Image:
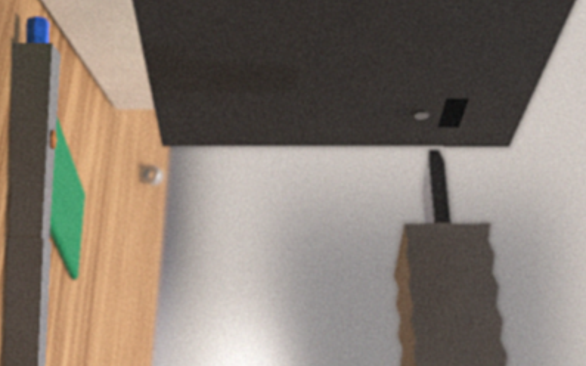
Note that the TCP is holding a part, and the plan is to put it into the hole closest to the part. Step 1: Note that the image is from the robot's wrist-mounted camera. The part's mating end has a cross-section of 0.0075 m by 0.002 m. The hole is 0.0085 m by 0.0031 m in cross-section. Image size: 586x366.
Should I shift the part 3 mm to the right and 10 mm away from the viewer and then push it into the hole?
No. Swing the part's tail end 6 degrees away from the viewer, pivoting on its leading end. Then make that move, and push it straight in.
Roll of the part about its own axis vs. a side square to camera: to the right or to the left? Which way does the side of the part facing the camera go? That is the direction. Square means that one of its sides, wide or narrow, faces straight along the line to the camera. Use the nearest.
right
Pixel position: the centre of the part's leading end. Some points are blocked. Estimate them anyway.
[431, 159]
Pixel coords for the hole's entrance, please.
[452, 113]
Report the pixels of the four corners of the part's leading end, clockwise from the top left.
[428, 149], [439, 149], [434, 170], [423, 170]
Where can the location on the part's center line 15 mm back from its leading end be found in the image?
[441, 266]
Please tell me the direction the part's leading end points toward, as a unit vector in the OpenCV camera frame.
[0.00, -0.86, 0.52]
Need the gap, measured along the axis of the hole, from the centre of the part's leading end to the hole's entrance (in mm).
12 mm
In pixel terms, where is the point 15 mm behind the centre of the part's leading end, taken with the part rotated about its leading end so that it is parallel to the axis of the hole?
[439, 272]
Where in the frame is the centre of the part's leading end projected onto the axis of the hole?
[459, 189]
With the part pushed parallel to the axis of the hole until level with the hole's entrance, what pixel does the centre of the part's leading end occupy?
[425, 80]
